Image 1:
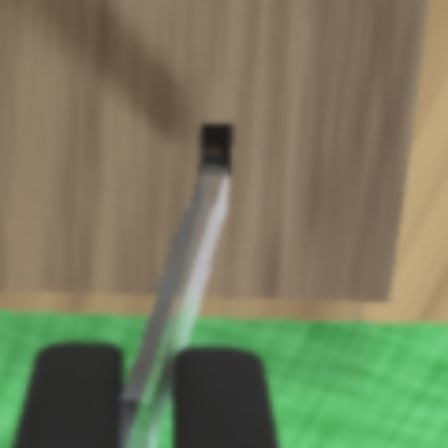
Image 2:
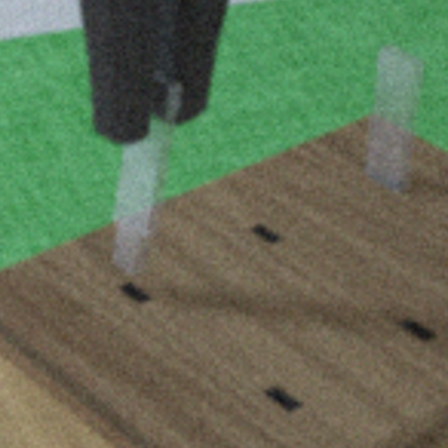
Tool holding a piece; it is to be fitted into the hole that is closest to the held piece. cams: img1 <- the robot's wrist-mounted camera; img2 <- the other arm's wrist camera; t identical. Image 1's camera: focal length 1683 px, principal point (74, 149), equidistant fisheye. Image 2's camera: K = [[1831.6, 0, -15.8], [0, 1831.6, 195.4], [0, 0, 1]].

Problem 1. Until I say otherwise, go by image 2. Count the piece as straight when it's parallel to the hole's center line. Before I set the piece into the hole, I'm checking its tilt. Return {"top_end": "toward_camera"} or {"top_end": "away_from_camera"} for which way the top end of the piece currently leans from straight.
{"top_end": "away_from_camera"}
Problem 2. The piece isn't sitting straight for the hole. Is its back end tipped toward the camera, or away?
Away
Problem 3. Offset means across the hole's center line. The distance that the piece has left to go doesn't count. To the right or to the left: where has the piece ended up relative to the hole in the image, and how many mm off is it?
To the left, 1.0 mm
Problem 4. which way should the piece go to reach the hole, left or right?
right
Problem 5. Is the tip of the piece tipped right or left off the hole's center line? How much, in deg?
6° left
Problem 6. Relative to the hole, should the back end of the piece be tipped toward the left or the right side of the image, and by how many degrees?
Toward the left side, 6 degrees
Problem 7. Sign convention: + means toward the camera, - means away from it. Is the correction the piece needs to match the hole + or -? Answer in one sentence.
The correction is +.
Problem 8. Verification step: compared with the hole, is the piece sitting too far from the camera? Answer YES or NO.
YES
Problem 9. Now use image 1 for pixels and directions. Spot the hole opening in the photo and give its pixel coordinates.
(215, 149)
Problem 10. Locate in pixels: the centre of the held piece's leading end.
(214, 187)
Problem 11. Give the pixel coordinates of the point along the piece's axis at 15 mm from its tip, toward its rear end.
(175, 311)
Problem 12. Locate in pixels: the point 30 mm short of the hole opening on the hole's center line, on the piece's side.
(220, 395)
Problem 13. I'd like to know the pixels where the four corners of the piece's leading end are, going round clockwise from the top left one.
(203, 163), (228, 167), (226, 210), (201, 206)
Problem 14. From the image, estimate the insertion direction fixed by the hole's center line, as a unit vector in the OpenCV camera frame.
[0.06, -0.56, 0.83]
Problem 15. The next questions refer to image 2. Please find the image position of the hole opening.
(134, 293)
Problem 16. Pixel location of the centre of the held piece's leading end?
(128, 268)
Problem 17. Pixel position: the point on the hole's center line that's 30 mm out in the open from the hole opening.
(143, 102)
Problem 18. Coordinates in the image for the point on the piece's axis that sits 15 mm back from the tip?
(144, 166)
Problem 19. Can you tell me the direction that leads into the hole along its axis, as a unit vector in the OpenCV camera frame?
[0.01, 0.85, 0.53]
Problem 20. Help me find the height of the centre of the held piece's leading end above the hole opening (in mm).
3.2
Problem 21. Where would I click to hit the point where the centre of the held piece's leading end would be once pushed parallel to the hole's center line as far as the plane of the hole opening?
(127, 287)
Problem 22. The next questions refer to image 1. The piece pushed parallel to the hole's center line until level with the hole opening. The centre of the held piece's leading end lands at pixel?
(214, 165)
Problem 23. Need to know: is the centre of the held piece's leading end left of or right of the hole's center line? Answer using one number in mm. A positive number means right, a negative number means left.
-0.1
